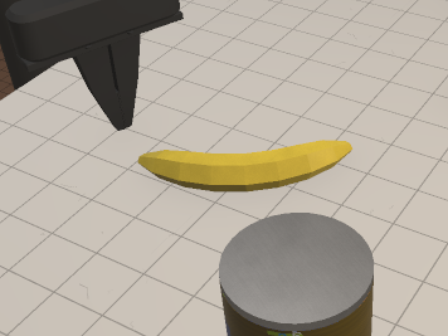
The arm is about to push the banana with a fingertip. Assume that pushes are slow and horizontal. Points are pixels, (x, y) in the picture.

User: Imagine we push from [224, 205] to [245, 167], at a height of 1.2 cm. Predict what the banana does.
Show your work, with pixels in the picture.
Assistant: In the picture, it goes mostly up.
The center of mass is at [245, 166].
The push's line passes through the center of mass.
Pushing up, through the center of mass, slides it with almost no turn.
Answer: It slides along with almost no turn.
